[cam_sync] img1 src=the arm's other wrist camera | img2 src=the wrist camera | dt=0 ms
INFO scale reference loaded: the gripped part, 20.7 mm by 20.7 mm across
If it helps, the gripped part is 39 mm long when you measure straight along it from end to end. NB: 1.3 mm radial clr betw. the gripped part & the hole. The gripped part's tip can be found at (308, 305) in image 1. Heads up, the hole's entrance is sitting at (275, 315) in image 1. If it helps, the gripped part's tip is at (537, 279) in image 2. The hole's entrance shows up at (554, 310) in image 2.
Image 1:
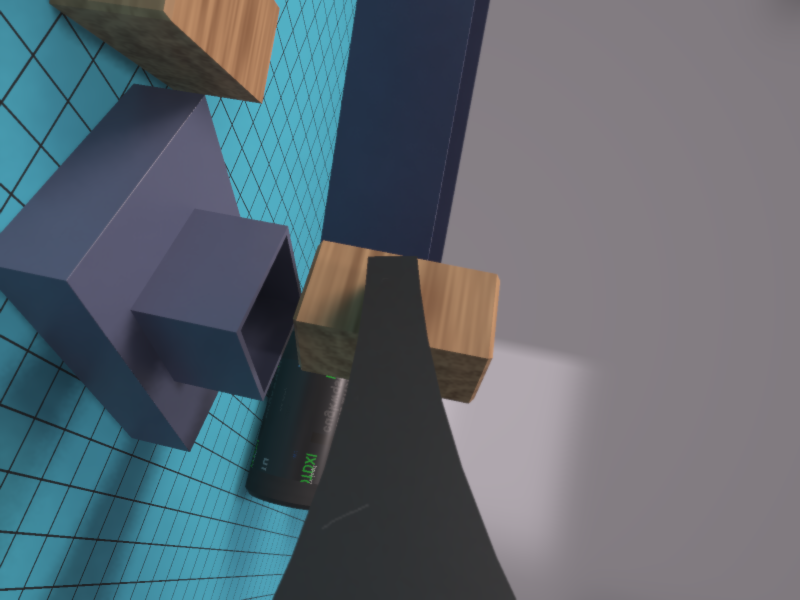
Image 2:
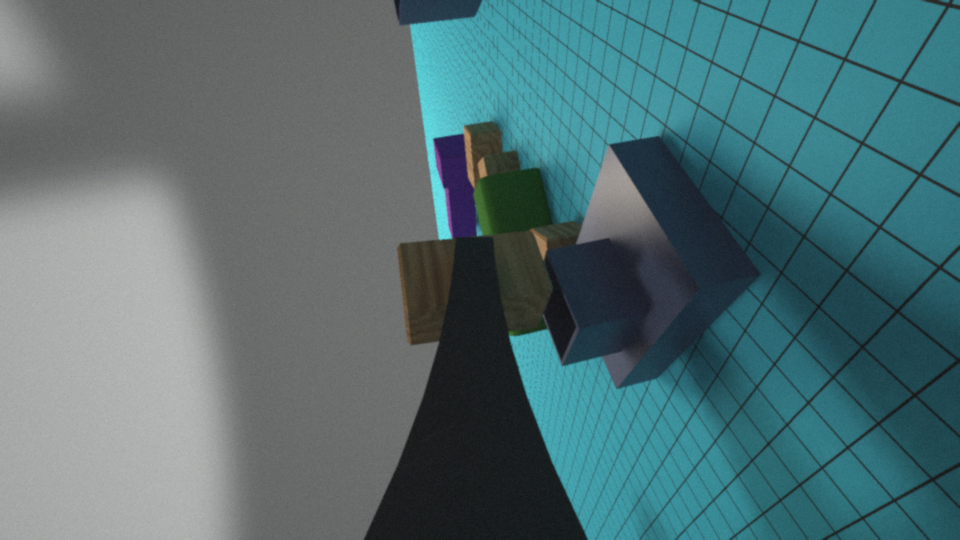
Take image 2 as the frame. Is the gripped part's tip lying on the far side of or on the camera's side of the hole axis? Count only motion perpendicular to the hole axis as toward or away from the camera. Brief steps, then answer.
Image 2: tip at (537, 279), hole at (554, 310)
Image 1: tip at (308, 305), hole at (275, 315)
Let g be the gap along the axis, d the offset away from image 2's camera, and s the offset downward in image 2
s ≈ -9.8 mm
In image 2 it looks 2.8 mm out along the axis: 0.96 g + 0.29 d + 0.01 s = 2.8
In image 1 it looks -3.5 mm across the axis (down is positive): -0.86 d + 0.5 s = -3.5
Solving: g = 3.5 mm, d = -1.6 mm
So: camera's side
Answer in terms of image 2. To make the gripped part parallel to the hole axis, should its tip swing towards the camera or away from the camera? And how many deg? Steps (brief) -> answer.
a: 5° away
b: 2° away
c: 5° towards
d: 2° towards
If it were straight, the gripped part would be seen about 74° from end-on
It's seen about 72° from end-on
Its rear end leans 74 - 72 = 2° towards the camera, so its tip points away from the camera
So: d
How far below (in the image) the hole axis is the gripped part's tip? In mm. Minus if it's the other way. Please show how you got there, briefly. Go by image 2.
Tip at (537, 279), hole at (554, 310)
Gap along the axis ≈ 3.5 mm
Pushed straight in, it lands at (548, 277)
Its miss has a component of 33.2 px up in the image
Scale that way ≈ 3.39 px/mm
Offset = 33.2 / 3.39 = 9.8 mm
So: -9.8
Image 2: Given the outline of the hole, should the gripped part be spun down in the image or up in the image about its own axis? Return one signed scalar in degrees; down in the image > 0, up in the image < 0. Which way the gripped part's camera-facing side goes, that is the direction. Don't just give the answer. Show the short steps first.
Across its tip, its midline runs from (528, 255) to (545, 306)
Matched to the hole, that would run from (528, 254) to (545, 307)
So it's rolled about 1° up in the image
So: 1
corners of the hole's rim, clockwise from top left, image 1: (286, 234), (301, 304), (264, 393), (240, 330)
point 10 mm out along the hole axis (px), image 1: (322, 325)
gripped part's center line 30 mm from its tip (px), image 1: (444, 332)
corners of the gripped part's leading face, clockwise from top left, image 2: (534, 235), (553, 288), (539, 323), (523, 272)
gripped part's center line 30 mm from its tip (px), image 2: (435, 291)
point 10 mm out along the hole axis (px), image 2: (522, 317)
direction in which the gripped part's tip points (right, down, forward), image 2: [0.98, -0.11, 0.18]
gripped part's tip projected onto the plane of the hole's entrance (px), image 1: (292, 302)
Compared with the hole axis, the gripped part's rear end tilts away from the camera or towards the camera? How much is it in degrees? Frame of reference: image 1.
away, 6°
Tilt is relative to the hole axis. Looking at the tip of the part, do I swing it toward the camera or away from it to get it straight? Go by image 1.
Away
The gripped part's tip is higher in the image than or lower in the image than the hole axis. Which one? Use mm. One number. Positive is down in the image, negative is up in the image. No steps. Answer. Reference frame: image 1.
-3.4
